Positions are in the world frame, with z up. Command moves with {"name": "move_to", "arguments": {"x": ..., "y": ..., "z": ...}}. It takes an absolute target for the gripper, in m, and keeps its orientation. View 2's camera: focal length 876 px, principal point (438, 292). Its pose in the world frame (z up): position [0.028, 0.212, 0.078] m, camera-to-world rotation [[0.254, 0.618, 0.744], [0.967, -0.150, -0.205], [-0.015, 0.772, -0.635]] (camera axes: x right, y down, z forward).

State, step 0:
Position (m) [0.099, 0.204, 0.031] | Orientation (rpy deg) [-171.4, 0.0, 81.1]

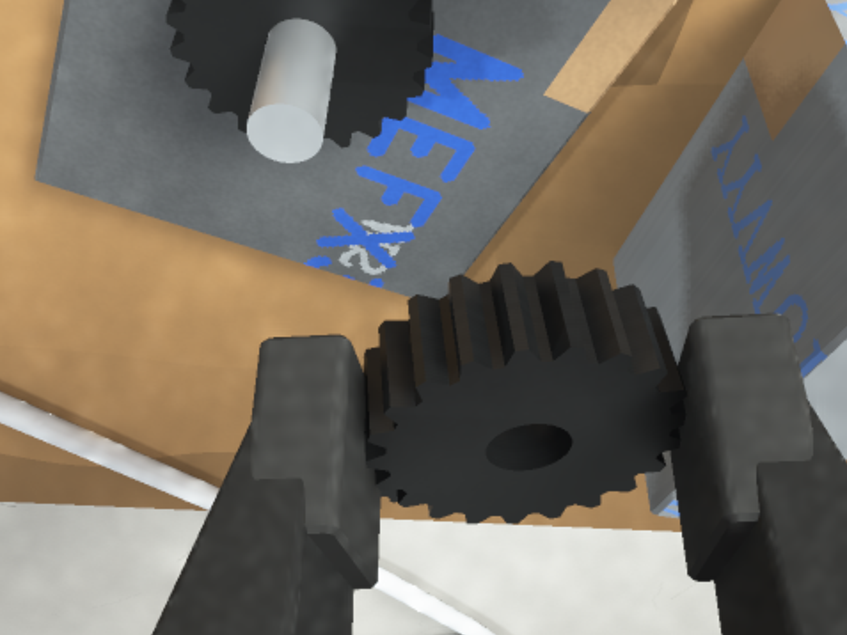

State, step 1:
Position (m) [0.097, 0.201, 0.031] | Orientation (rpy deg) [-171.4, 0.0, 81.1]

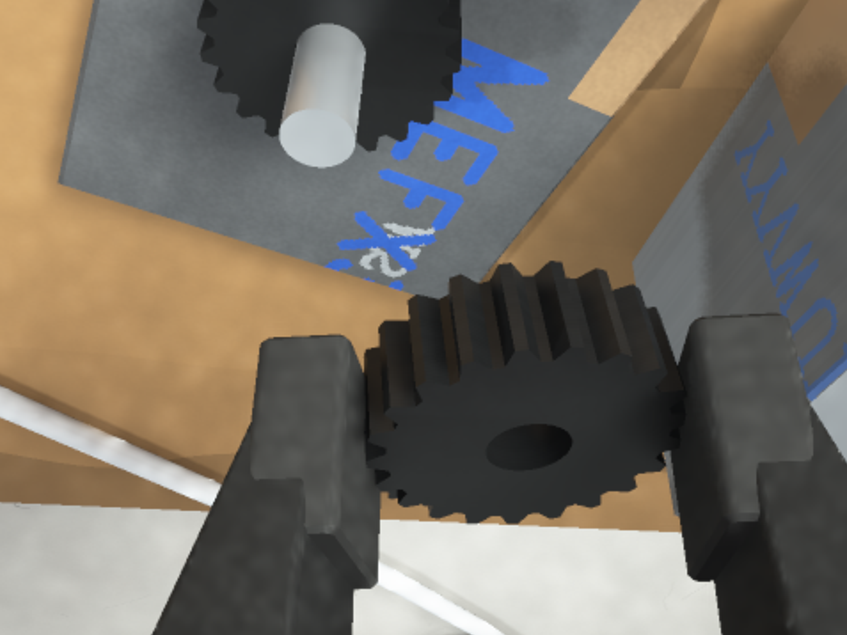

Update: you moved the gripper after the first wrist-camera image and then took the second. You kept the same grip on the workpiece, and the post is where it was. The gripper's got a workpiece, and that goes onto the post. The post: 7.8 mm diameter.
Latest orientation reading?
[-171.4, 0.0, 81.1]
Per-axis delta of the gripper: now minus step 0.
[-0.002, -0.003, 0.000]
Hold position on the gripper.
{"name": "move_to", "arguments": {"x": 0.097, "y": 0.201, "z": 0.031}}
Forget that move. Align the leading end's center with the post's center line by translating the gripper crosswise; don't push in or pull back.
{"name": "move_to", "arguments": {"x": 0.081, "y": 0.184, "z": 0.031}}
